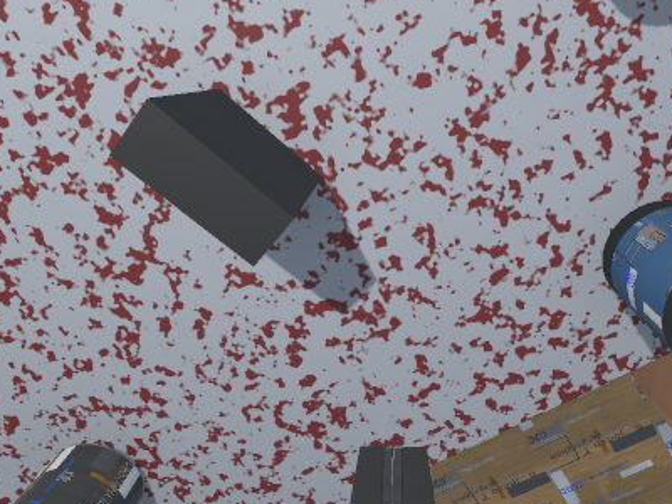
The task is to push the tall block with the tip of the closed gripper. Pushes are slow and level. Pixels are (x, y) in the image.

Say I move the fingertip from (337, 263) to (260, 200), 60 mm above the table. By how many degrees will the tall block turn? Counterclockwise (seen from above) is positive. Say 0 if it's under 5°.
0
